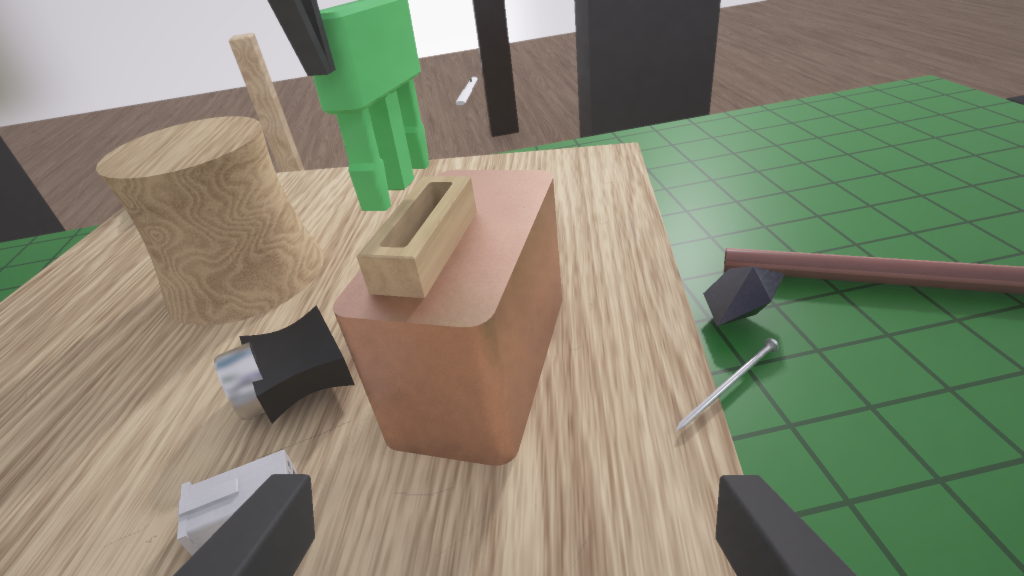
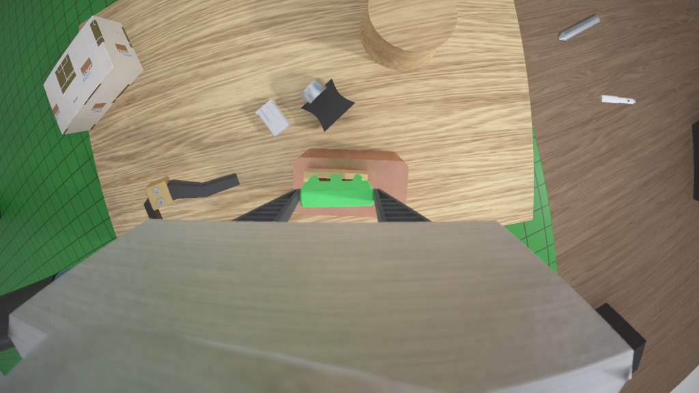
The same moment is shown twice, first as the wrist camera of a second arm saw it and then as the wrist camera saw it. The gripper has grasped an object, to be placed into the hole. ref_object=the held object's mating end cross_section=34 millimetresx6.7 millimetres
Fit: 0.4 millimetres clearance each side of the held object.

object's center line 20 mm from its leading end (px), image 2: (336, 187)
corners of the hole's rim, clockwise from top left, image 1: (429, 181), (453, 181), (405, 247), (377, 246)
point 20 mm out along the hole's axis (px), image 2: (333, 191)
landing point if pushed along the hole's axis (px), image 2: (336, 177)

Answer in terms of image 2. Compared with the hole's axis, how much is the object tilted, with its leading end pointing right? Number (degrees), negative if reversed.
-4.2
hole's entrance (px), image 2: (335, 184)

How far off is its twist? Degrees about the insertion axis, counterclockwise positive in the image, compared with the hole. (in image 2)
+2.4

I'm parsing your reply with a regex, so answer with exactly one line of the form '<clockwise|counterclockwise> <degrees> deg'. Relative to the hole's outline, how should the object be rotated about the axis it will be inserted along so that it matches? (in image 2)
clockwise 2.4 deg

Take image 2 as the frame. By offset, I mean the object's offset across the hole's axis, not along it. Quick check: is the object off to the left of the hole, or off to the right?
It's off to the right.

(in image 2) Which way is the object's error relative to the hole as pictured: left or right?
Right
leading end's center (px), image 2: (335, 179)
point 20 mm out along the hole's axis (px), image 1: (401, 139)

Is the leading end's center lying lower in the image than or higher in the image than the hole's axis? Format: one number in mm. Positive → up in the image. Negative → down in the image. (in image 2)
4.6

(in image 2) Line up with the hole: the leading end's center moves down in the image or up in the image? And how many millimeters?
4.6 mm down
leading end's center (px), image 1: (398, 185)
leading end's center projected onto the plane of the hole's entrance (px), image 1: (404, 209)
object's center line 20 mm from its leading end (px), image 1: (380, 108)
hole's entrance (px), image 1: (418, 211)

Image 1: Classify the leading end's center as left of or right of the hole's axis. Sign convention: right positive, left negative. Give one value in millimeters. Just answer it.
-3.6

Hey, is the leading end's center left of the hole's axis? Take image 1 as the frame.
yes
